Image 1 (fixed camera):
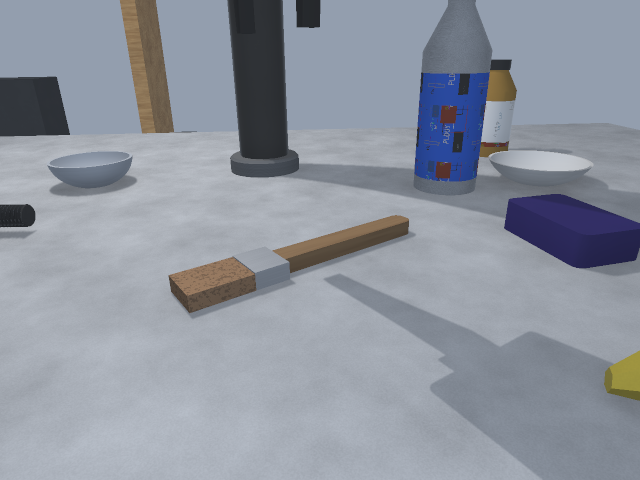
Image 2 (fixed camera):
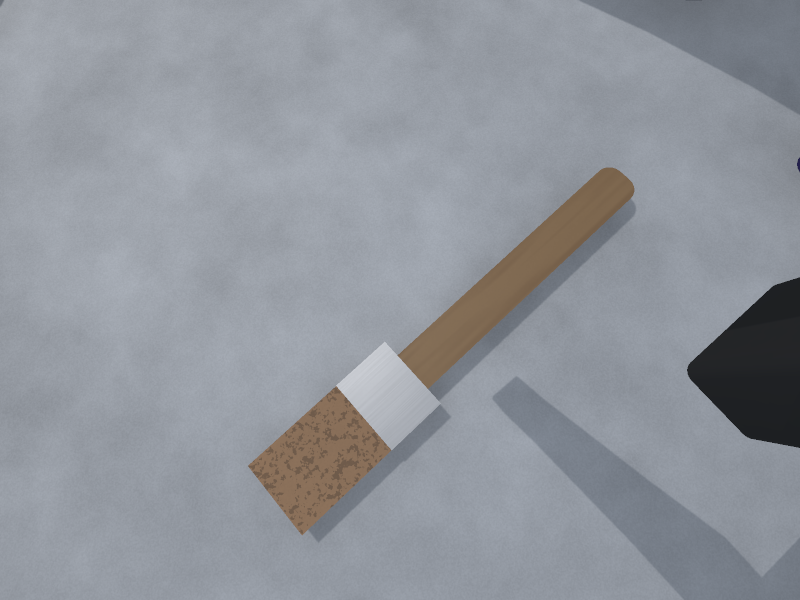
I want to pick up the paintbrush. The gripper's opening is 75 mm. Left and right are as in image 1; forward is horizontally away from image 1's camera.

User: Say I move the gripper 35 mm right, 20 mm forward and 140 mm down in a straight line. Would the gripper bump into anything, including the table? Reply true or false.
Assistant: false
